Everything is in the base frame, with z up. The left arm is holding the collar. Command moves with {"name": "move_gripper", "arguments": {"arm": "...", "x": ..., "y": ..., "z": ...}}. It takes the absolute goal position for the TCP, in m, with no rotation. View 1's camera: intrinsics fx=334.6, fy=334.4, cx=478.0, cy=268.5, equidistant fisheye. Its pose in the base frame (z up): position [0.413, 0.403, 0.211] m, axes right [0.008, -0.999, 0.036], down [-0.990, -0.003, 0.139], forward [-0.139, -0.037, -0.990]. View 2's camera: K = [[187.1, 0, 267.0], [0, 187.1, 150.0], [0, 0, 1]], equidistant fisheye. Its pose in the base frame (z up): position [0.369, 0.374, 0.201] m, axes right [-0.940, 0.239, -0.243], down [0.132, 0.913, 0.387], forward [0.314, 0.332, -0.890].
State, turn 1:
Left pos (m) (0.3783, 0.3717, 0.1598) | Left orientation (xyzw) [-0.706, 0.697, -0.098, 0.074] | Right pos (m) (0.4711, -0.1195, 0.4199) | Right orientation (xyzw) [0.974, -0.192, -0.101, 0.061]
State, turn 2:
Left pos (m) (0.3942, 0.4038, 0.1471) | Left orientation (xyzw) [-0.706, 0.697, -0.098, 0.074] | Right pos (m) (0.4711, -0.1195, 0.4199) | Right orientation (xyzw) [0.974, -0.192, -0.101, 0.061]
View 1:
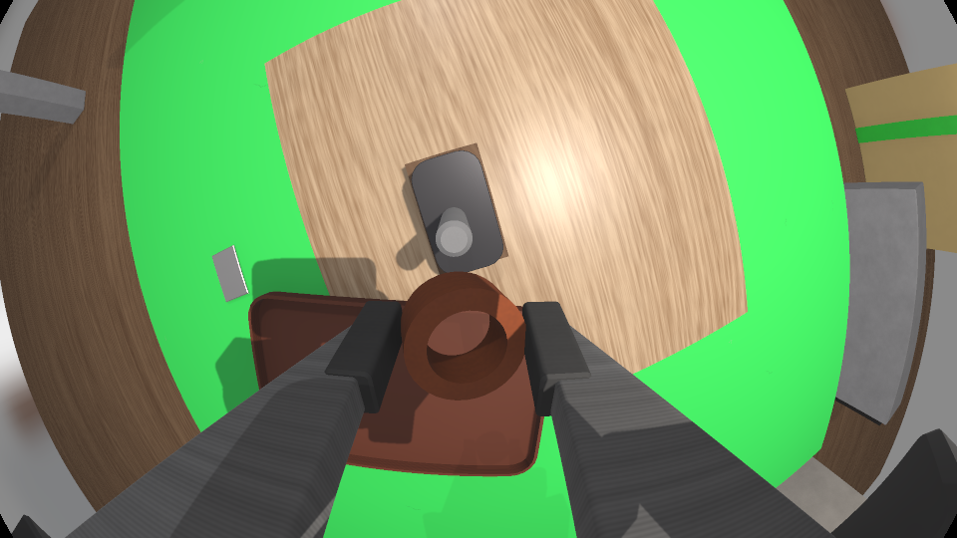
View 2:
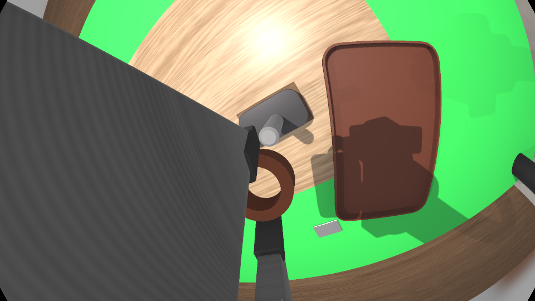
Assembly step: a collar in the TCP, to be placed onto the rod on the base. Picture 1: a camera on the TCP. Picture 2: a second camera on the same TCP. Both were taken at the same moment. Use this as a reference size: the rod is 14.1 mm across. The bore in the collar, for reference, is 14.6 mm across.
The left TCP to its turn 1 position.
{"name": "move_gripper", "arguments": {"arm": "left", "x": 0.3783, "y": 0.3717, "z": 0.1598}}

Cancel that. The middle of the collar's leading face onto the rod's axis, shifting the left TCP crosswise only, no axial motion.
{"name": "move_gripper", "arguments": {"arm": "left", "x": 0.4004, "y": 0.4038, "z": 0.1479}}
